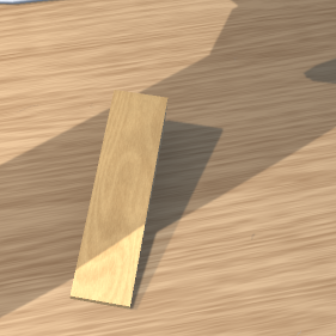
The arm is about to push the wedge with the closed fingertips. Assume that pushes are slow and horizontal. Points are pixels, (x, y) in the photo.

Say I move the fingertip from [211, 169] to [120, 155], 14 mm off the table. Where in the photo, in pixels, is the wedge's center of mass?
[126, 174]

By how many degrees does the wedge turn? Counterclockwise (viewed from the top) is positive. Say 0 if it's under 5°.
22
